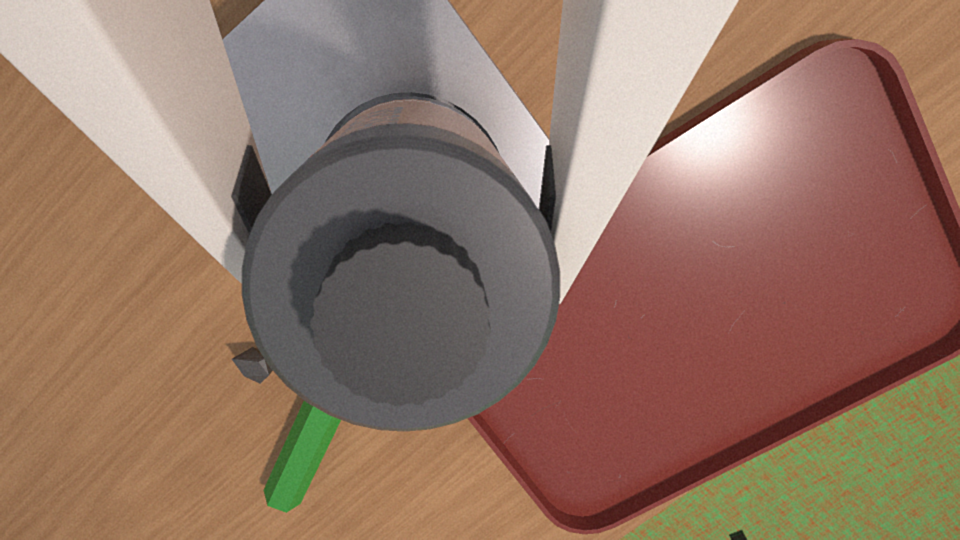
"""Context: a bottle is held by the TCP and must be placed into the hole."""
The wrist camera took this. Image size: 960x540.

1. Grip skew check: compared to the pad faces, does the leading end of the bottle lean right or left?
Left
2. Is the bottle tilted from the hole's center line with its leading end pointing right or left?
Left
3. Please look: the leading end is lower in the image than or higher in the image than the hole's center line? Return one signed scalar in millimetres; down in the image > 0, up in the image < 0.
-4
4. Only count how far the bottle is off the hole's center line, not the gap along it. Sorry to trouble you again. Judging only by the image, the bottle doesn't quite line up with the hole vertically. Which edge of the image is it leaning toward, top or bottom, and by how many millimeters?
Top, 4 mm
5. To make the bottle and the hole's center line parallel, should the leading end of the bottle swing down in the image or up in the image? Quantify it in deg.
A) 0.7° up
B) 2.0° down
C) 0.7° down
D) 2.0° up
D
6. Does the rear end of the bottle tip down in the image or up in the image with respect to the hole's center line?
Up
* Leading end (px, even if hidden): [413, 186]
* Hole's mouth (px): [411, 191]
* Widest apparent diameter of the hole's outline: 193 px
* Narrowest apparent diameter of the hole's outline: 184 px
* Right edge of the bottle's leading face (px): [494, 185]
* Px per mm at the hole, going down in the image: 2.9
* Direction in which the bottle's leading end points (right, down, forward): [-0.08, -0.33, 0.94]
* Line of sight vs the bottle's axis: 11.7°
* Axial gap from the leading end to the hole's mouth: 10 mm
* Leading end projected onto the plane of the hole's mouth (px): [416, 180]
